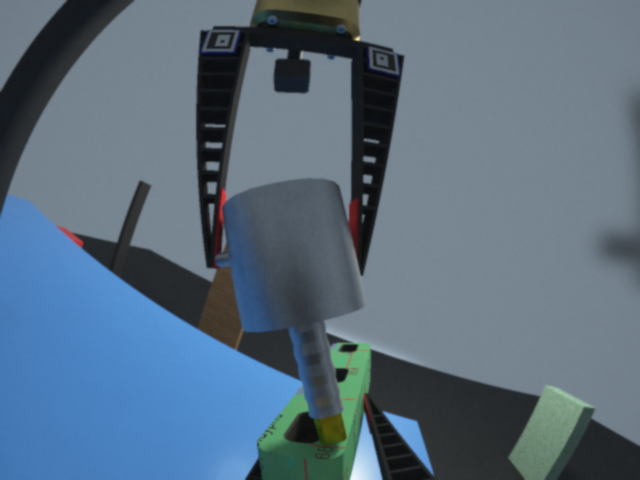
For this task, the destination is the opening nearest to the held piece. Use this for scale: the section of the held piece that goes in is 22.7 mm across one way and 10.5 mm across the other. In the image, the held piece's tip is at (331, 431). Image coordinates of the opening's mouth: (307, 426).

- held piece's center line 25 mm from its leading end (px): (318, 378)
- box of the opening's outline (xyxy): [283, 411, 329, 443]
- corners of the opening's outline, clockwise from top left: (301, 411), (329, 414), (316, 443), (283, 439)
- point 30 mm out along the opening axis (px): (304, 364)
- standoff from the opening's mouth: 1.5 mm
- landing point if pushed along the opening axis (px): (331, 433)
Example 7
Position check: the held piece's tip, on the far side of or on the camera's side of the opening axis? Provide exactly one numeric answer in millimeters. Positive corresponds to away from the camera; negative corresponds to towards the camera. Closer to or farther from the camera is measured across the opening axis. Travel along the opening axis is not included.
-7.4
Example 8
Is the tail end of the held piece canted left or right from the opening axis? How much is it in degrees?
10° left
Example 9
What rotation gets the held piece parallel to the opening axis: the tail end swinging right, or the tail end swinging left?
right
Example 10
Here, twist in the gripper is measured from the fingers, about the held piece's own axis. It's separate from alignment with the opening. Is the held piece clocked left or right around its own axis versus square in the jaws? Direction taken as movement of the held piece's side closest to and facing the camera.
left
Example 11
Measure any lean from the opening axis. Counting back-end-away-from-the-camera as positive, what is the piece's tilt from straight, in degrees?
2 degrees
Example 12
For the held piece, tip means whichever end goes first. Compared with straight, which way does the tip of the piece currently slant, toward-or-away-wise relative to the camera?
Toward the camera
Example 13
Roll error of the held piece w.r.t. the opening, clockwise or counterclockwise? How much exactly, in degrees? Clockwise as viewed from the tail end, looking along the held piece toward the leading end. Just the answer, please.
19° counterclockwise
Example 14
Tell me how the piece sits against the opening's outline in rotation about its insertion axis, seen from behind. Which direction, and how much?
Counterclockwise, 19 degrees
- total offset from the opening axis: 12.1 mm
